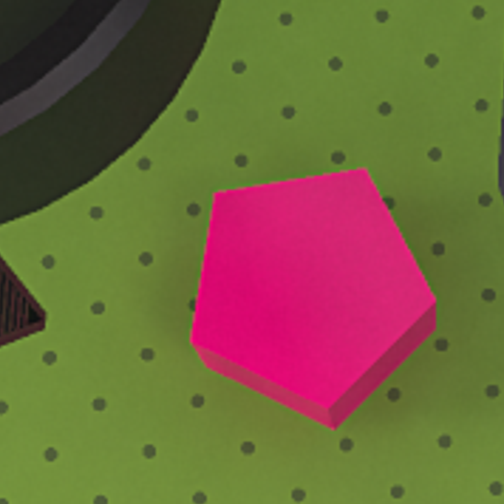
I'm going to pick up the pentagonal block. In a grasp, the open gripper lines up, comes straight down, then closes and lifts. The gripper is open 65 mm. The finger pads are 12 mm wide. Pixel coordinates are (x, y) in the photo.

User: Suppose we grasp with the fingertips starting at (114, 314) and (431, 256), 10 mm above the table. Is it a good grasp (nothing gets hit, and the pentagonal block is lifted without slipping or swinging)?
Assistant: Yes.
